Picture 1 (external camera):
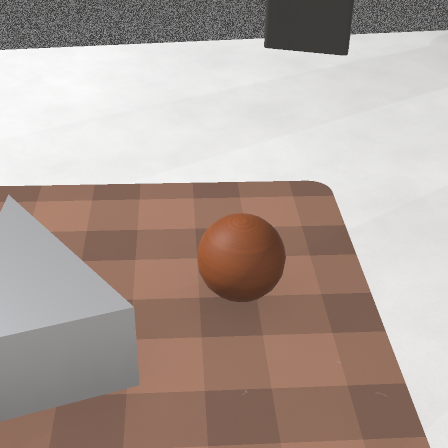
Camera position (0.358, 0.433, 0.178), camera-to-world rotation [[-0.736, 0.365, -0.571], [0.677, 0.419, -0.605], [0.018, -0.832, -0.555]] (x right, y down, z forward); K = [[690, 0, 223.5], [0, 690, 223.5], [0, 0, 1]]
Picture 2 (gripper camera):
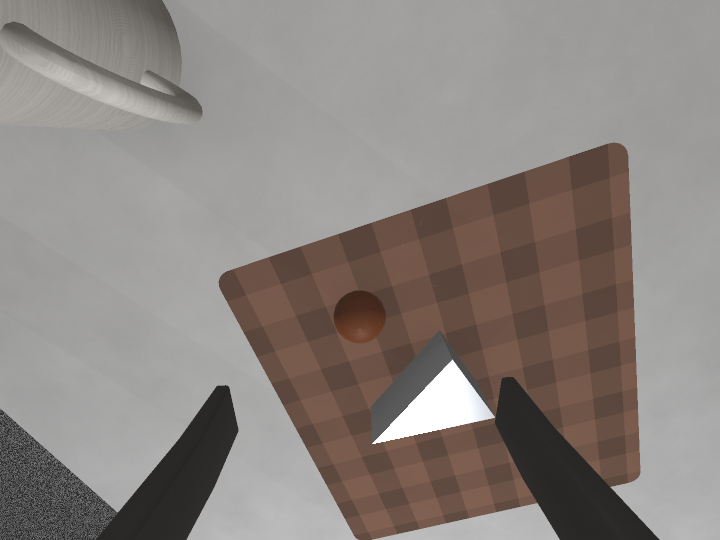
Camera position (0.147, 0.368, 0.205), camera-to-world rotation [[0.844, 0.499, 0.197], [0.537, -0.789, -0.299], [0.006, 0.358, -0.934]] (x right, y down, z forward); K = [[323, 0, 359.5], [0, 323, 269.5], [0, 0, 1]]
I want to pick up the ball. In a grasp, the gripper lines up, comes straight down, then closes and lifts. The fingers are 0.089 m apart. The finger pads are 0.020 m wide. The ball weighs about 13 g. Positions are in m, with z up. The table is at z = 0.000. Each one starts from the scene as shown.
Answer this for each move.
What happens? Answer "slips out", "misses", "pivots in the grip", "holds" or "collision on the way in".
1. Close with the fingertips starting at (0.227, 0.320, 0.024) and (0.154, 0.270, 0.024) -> slips out
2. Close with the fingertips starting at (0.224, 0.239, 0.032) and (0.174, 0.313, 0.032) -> slips out
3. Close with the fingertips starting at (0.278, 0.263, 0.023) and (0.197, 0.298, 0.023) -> collision on the way in
